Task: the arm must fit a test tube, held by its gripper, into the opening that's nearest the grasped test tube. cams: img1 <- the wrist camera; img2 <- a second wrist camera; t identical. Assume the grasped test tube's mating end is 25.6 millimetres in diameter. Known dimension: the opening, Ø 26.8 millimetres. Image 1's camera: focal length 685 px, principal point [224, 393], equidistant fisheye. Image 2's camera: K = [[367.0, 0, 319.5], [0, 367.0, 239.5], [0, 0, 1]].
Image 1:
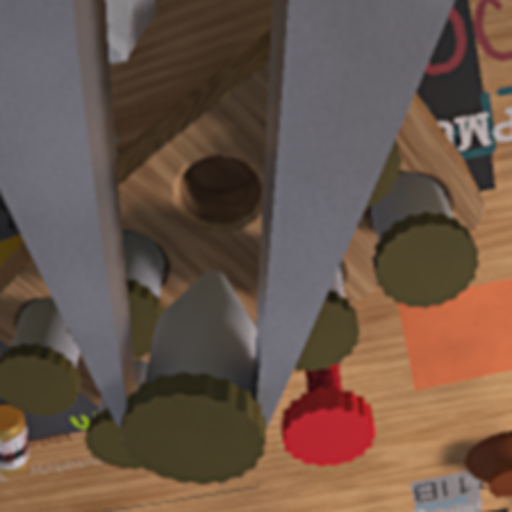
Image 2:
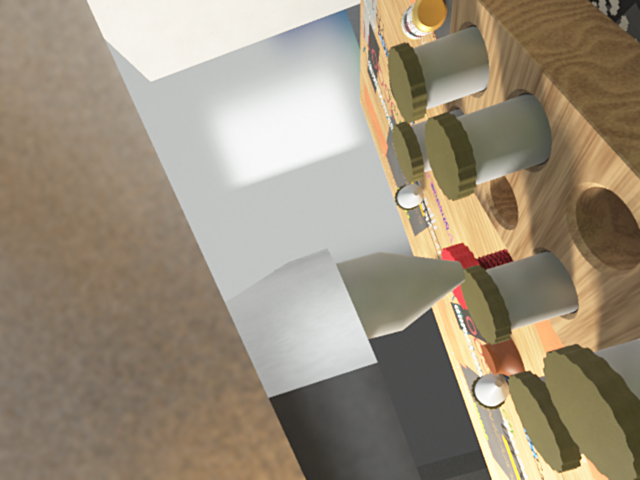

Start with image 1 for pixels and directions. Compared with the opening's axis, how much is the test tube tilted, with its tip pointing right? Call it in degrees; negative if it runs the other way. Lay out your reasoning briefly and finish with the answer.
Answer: Tip at [213, 279]
50 mm back along its center line: [195, 419]
If it were straight, that would be at [205, 420]
The difference has a component of 10.5 px left
At about 4.48 px/mm, that's 10.5 / 4.48 = 2.3 mm
Its rear end leans asin(2.3 / 50) = 3° that way, so its tip points right
Final answer: 3
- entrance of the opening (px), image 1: [220, 194]
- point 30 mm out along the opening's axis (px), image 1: [216, 248]
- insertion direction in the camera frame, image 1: [0.02, -0.75, 0.66]
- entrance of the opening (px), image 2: [599, 230]
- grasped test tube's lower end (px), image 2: [461, 271]
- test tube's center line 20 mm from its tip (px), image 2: [399, 287]
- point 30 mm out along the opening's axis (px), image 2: [502, 260]
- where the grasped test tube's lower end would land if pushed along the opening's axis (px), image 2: [597, 228]
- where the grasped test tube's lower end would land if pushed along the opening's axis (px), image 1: [218, 196]
